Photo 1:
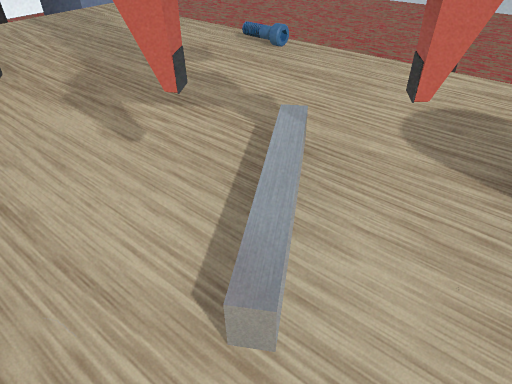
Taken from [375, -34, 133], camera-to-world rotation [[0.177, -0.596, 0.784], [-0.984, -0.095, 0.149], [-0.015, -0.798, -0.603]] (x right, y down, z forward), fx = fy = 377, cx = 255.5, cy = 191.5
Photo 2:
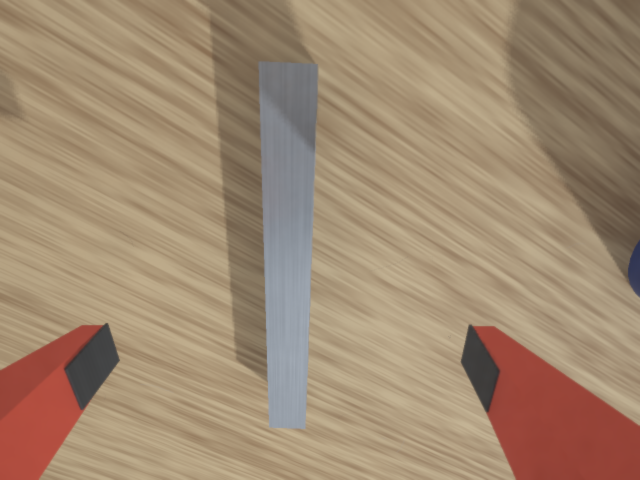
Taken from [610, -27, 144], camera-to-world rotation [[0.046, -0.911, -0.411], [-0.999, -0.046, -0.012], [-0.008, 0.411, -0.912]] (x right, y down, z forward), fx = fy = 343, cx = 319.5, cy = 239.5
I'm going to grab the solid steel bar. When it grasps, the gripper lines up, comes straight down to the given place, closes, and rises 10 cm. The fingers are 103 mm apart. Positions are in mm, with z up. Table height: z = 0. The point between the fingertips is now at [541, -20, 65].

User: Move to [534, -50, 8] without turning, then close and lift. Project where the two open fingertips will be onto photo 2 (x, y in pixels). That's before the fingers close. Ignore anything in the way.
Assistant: [252, 271] and [480, 271]

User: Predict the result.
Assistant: It's held firmly, and lifts cleanly.
